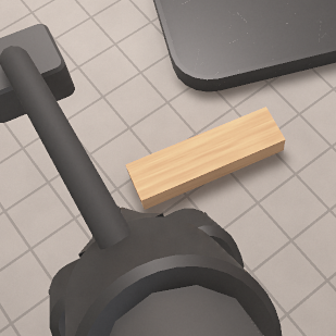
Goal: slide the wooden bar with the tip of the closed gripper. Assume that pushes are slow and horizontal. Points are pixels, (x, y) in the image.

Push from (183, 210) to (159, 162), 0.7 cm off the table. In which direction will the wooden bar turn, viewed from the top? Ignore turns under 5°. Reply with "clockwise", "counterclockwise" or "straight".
clockwise
